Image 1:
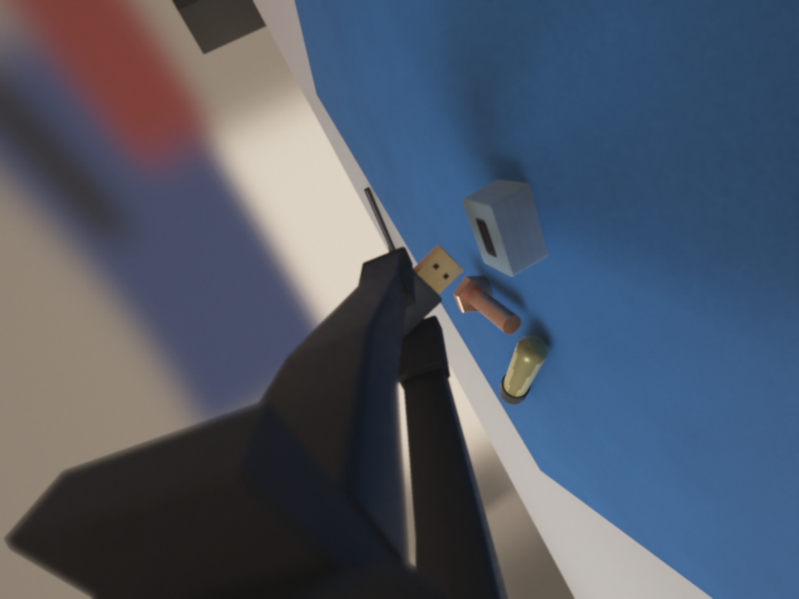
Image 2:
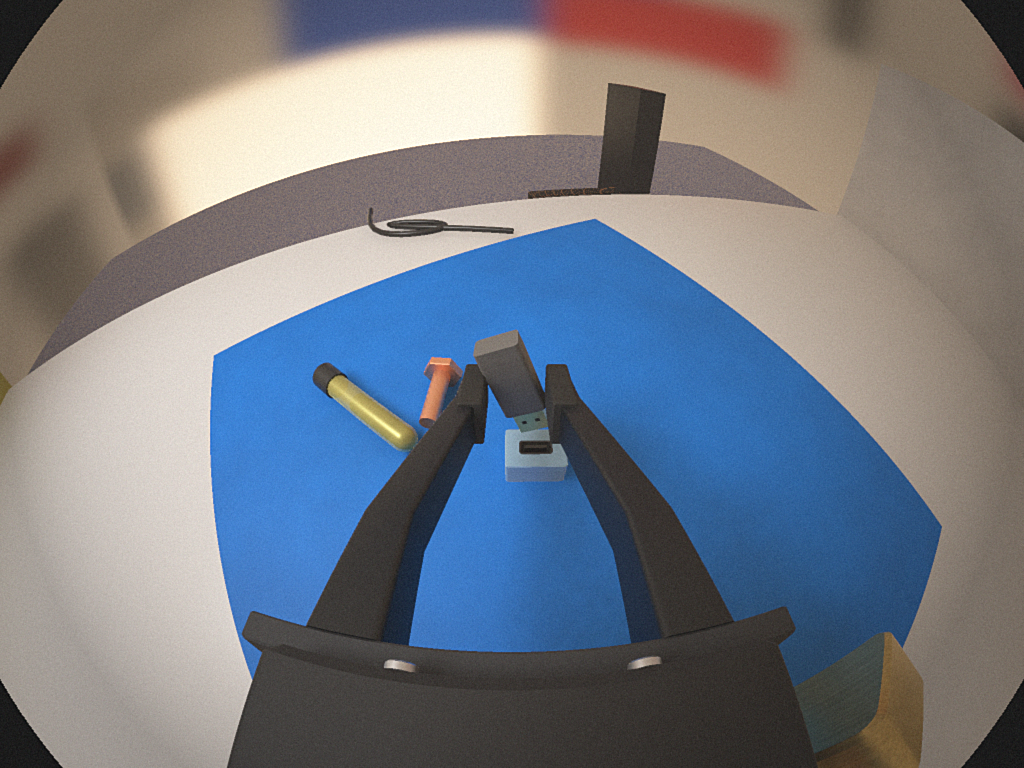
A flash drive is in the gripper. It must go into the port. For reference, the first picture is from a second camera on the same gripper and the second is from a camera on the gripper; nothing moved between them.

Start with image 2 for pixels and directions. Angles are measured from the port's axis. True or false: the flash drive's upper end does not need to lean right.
false
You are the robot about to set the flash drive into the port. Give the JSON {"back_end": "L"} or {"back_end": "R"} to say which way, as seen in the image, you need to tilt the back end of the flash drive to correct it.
{"back_end": "R"}
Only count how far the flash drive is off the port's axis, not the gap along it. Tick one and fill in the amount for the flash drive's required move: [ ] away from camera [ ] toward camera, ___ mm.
Toward camera, 2.1 mm
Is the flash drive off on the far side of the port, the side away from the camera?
Yes
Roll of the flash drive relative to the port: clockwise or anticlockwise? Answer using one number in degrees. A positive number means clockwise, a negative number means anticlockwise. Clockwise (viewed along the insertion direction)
0
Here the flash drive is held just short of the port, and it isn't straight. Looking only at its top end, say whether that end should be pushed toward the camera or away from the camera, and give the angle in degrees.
Toward the camera, 5°
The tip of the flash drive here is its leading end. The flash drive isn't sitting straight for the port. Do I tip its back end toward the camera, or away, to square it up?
Toward
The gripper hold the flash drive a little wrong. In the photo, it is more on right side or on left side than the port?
Left side
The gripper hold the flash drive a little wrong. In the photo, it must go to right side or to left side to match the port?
Right side
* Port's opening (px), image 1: (486, 237)
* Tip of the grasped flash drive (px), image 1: (451, 257)
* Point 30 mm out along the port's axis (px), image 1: (409, 281)
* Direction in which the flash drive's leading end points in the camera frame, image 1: [0.71, -0.69, -0.16]
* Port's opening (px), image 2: (535, 447)
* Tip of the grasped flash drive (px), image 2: (535, 425)
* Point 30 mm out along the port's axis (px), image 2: (540, 404)
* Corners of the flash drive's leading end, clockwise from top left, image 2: (521, 424), (549, 418), (549, 427), (521, 433)
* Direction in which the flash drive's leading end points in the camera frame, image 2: [0.34, 0.70, 0.62]
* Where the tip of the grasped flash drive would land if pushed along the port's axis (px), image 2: (533, 443)
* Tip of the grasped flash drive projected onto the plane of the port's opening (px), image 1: (483, 238)
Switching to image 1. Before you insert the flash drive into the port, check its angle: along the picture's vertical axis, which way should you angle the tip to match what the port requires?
Down
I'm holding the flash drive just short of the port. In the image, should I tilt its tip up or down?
Down
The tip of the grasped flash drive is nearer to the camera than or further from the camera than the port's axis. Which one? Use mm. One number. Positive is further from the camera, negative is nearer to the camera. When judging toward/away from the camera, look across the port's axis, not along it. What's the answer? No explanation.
2.3
